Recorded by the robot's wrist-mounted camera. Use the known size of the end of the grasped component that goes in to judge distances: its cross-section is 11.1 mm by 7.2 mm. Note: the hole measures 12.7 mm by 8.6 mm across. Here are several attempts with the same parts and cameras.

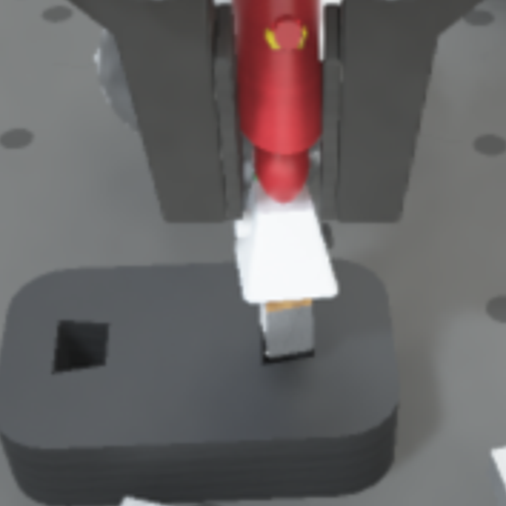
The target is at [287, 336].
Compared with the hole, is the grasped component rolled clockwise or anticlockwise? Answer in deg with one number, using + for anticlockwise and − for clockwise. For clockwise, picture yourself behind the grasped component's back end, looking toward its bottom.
5

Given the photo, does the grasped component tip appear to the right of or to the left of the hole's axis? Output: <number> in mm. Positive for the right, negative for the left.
0.0

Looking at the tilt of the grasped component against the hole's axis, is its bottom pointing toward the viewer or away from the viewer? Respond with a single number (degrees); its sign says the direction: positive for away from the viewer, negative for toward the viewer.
-12

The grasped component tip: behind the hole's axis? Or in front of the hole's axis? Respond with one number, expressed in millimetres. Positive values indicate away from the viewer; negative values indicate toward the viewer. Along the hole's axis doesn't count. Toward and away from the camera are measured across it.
-3.4

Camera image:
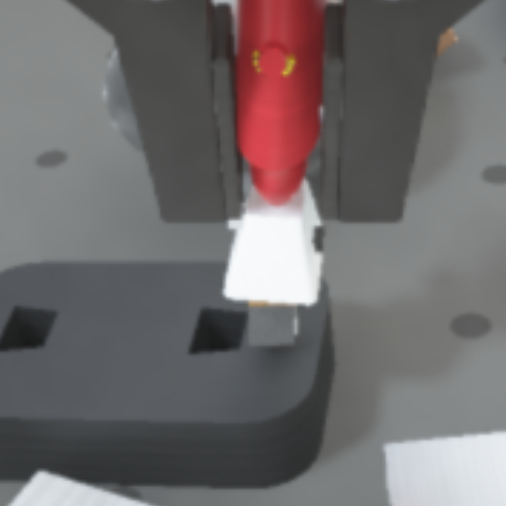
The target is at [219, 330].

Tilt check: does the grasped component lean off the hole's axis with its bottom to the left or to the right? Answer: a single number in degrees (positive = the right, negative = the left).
-7

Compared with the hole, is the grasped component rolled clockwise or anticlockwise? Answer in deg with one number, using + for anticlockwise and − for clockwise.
3

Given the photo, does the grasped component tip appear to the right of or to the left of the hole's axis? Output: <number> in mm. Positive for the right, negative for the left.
9.0

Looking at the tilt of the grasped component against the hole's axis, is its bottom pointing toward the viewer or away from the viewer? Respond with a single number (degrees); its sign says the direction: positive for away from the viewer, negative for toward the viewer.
1

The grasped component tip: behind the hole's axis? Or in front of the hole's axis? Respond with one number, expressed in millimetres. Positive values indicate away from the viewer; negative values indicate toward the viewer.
-4.9

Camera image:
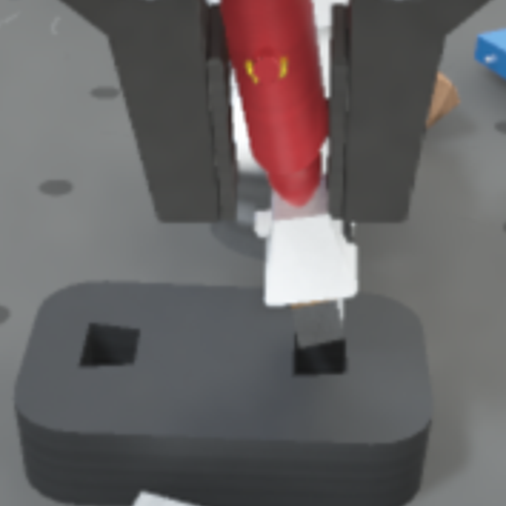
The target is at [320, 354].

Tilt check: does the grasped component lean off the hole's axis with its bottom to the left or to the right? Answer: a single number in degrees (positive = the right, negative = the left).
11

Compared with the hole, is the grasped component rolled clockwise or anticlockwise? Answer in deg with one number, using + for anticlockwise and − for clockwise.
-1

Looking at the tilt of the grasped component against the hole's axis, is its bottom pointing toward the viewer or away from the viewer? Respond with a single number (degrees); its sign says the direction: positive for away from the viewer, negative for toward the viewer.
7

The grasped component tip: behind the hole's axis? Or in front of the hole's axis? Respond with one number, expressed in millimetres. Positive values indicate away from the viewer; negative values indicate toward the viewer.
4.0

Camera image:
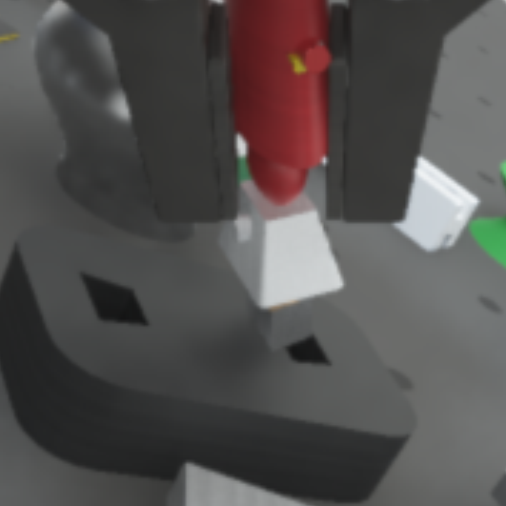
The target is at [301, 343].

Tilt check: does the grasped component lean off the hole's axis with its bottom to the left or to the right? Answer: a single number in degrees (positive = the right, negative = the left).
23

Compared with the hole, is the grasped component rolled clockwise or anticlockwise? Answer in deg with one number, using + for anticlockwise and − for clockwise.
2

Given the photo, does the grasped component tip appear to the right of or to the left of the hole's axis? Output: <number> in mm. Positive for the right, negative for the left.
-4.3

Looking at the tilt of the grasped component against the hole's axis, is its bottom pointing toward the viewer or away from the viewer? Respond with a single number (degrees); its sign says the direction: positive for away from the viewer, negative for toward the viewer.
19

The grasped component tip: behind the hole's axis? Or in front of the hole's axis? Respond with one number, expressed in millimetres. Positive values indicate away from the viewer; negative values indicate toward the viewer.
-3.1

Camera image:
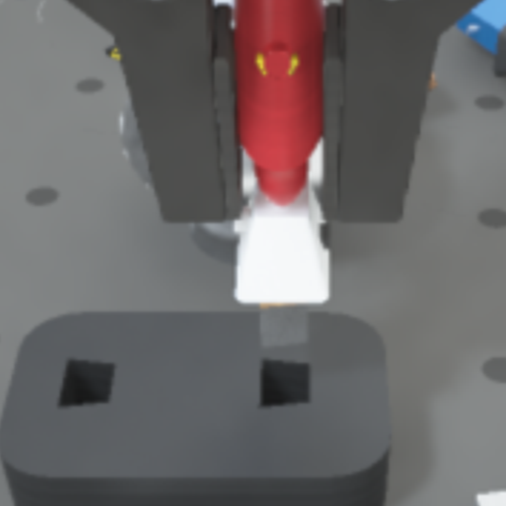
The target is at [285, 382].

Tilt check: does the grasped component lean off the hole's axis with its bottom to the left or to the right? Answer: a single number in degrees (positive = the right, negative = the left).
0

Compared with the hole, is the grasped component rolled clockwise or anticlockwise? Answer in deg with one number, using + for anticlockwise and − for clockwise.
0

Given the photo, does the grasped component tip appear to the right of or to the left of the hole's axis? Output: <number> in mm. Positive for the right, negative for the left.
0.0

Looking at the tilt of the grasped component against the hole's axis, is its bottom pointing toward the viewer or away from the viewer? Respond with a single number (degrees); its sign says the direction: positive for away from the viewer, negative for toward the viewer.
0

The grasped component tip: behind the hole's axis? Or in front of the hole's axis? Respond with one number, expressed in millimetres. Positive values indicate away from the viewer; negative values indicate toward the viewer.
0.0

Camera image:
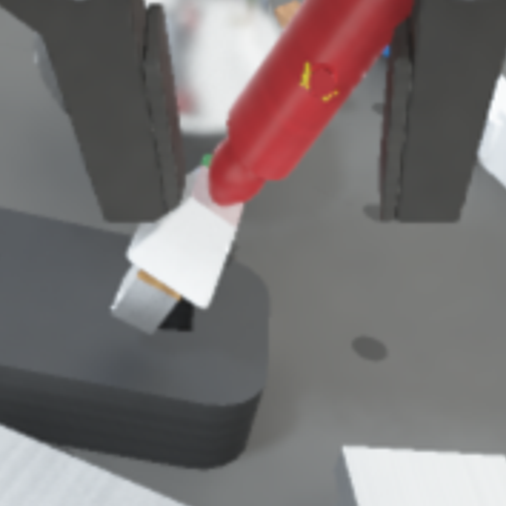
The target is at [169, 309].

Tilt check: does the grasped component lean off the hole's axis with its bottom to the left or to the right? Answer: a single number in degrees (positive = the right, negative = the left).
-21

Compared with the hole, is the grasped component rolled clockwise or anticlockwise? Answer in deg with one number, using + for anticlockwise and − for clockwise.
-7

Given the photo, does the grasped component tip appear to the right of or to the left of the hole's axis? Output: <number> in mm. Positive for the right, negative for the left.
-5.3

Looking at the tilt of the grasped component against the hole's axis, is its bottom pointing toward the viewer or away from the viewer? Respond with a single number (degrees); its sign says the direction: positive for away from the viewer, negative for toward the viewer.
-3

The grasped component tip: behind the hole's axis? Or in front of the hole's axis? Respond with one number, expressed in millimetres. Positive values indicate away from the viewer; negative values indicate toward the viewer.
-11.0

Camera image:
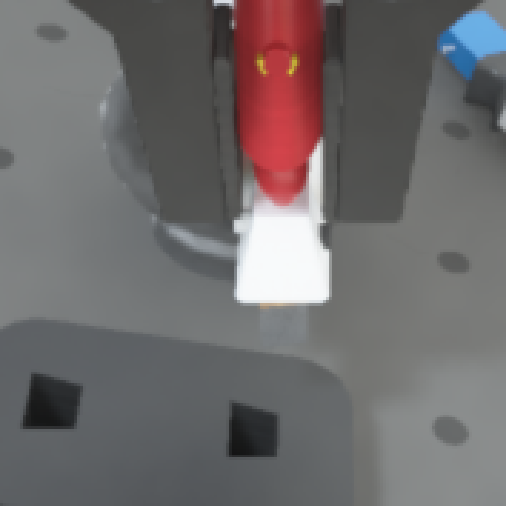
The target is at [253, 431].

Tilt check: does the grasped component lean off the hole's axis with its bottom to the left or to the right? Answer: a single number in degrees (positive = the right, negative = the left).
12

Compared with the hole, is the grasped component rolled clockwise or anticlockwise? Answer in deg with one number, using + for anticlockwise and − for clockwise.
0

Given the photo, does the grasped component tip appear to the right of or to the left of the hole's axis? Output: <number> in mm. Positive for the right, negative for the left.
0.6

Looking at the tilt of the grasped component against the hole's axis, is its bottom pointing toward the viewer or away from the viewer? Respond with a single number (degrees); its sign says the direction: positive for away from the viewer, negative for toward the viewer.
-3

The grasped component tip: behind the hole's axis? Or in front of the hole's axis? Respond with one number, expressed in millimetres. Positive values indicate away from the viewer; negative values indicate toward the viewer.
8.0

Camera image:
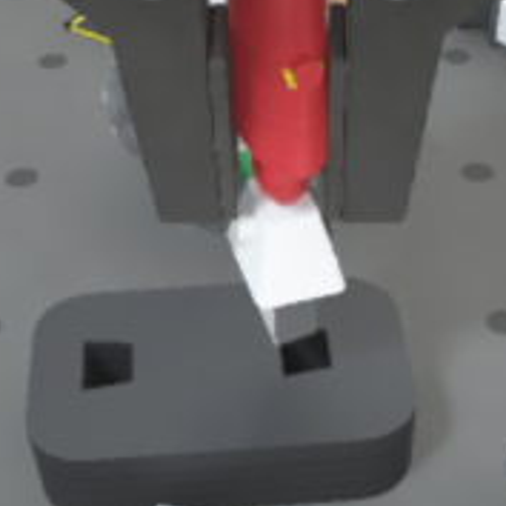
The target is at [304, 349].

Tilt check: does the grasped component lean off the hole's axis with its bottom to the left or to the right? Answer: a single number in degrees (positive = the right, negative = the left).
1

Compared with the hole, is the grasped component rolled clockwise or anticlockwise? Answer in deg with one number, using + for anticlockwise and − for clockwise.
12

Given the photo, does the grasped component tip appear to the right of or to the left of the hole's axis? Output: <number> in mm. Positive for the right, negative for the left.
-2.9

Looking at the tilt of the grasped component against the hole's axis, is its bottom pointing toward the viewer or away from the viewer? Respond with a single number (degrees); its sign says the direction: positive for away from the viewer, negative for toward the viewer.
2

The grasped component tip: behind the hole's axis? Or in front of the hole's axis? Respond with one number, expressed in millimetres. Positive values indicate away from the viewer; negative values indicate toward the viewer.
-3.6
